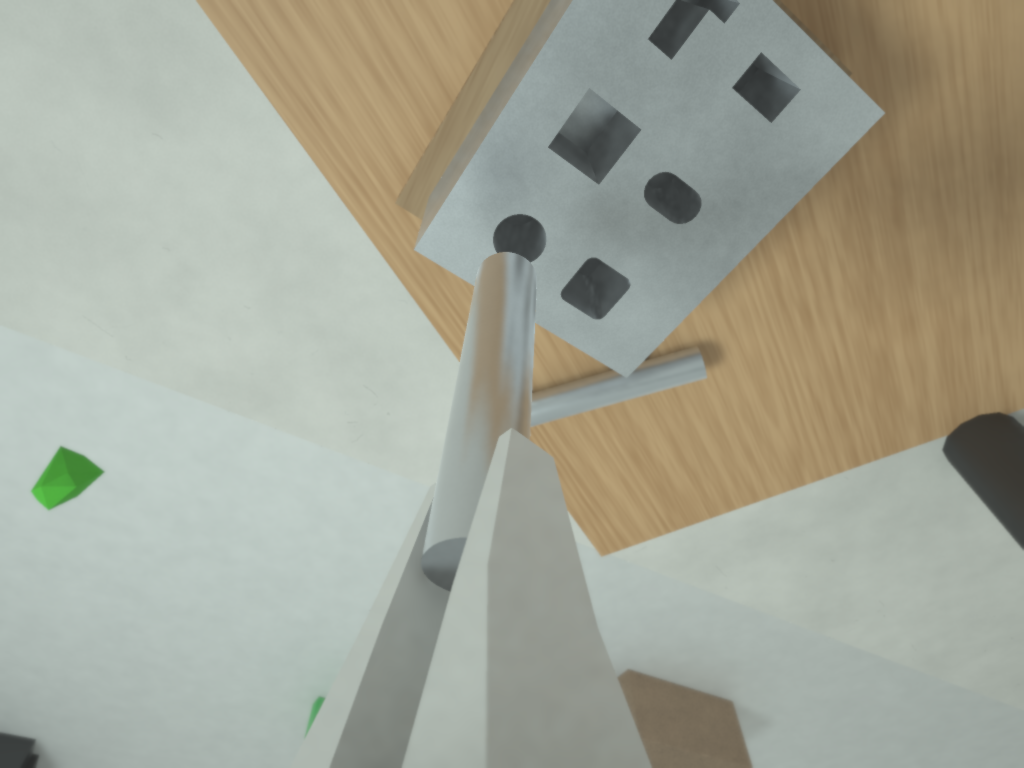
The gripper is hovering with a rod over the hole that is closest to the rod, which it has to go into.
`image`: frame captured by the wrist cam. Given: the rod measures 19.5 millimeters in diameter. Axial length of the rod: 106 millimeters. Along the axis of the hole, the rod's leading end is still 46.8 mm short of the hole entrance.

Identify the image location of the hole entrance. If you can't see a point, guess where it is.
(519, 240)

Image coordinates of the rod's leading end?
(506, 279)

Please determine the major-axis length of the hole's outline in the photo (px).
53 px

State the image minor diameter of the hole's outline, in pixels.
50 px

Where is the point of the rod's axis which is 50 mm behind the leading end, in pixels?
(495, 379)

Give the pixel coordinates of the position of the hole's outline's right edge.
(546, 239)

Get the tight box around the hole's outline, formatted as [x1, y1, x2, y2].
[493, 214, 546, 264]

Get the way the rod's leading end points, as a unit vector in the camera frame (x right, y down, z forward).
[0.05, -0.64, 0.76]

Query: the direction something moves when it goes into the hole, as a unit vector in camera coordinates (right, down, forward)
[-0.02, -0.59, 0.81]

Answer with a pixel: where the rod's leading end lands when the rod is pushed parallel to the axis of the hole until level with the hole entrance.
(506, 224)

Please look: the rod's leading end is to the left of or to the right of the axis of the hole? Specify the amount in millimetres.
Left, 5.1 mm

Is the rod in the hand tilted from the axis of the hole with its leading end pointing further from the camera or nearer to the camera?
Nearer

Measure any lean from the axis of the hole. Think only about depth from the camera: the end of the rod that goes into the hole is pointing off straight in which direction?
Toward the camera

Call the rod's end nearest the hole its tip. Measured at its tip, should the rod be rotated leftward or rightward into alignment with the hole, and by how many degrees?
Leftward, 4°

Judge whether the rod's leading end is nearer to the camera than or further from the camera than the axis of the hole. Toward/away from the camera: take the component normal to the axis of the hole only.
Nearer

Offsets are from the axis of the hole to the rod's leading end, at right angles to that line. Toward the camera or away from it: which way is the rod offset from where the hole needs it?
Toward
